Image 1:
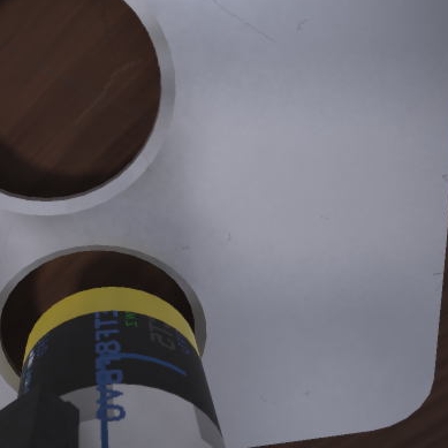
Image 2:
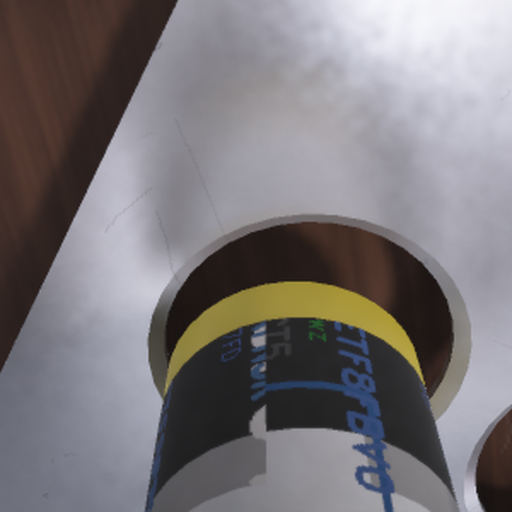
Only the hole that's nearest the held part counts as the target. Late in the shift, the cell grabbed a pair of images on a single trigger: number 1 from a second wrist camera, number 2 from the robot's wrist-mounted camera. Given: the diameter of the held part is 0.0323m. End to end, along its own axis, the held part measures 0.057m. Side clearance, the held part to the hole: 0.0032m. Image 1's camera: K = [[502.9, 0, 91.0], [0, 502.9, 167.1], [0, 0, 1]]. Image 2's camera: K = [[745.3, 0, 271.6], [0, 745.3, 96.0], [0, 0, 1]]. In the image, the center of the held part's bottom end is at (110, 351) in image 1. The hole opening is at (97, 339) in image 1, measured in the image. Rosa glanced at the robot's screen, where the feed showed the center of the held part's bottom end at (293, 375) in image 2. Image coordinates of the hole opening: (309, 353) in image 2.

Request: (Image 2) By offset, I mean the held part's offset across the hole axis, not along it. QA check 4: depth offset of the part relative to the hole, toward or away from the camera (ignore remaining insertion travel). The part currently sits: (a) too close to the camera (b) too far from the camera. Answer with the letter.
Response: b

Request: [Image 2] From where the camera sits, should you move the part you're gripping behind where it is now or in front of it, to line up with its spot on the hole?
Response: In front
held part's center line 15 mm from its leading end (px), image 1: (114, 416)
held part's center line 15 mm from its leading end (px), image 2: (298, 472)
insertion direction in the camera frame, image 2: [-0.01, -0.38, 0.93]
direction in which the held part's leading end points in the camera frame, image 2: [-0.01, -0.38, 0.93]
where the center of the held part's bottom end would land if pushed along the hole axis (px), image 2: (292, 363)
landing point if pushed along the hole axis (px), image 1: (110, 343)

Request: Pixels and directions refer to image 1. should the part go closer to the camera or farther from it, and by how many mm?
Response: closer to the camera, 1.0 mm
